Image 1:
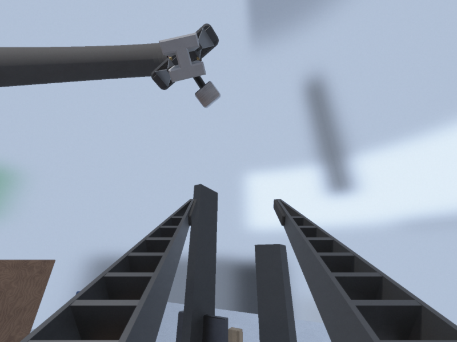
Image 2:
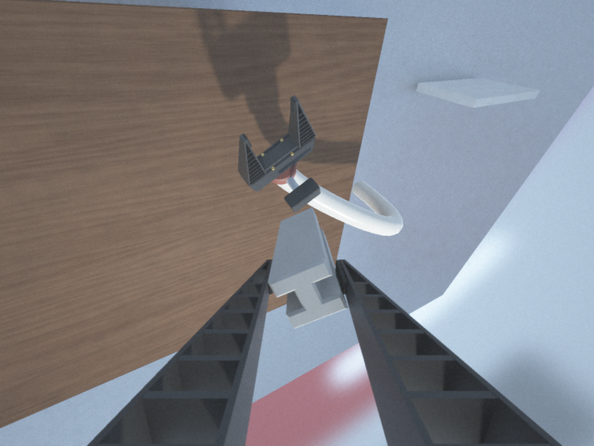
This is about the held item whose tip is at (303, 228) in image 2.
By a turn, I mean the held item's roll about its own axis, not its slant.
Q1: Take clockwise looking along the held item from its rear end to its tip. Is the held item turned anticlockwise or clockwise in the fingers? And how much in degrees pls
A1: anticlockwise, 25°
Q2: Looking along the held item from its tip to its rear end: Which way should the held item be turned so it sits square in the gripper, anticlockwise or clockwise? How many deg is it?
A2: anticlockwise, 25°
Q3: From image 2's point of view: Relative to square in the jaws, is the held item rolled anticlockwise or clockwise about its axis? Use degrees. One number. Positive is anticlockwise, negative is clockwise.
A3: 25
